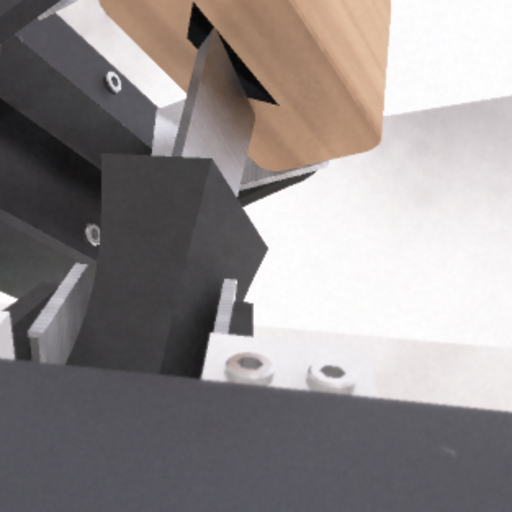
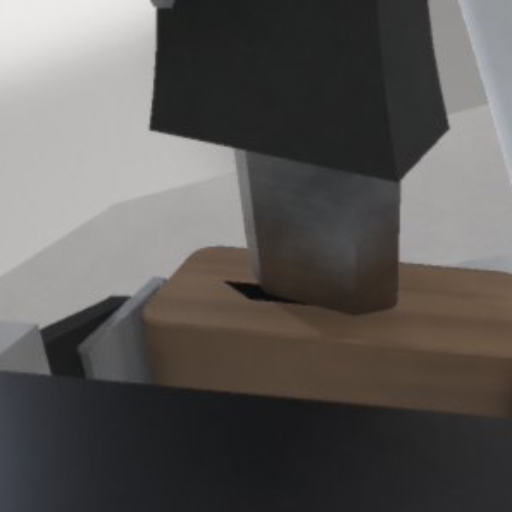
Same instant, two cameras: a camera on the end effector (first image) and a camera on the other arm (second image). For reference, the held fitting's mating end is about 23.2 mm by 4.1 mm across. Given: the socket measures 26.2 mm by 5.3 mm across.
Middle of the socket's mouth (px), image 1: (226, 63)
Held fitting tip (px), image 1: (225, 74)
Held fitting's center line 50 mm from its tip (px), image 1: (156, 364)
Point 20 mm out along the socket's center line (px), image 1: (212, 174)
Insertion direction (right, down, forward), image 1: [0.11, -0.97, 0.20]
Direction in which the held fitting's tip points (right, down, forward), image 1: [0.21, -0.97, 0.13]
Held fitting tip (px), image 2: (315, 297)
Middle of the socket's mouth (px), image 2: (306, 296)
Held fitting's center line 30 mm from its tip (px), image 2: (301, 70)
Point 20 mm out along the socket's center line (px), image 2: (301, 152)
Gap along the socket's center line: 1 mm
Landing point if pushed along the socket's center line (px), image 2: (315, 301)
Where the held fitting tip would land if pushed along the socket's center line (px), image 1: (226, 71)
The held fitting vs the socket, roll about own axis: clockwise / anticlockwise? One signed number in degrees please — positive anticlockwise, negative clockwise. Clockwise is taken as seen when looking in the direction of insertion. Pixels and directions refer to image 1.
-15
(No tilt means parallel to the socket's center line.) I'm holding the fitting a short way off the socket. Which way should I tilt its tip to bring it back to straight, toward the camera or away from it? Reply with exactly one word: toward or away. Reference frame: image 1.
away
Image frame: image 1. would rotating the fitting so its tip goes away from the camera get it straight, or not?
yes
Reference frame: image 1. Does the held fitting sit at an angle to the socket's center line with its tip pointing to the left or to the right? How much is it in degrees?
Right, 6°
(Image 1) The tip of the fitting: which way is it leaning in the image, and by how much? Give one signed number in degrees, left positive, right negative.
-6°
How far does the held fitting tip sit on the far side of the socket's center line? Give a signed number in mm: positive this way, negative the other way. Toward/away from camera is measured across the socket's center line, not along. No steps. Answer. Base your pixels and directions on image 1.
2
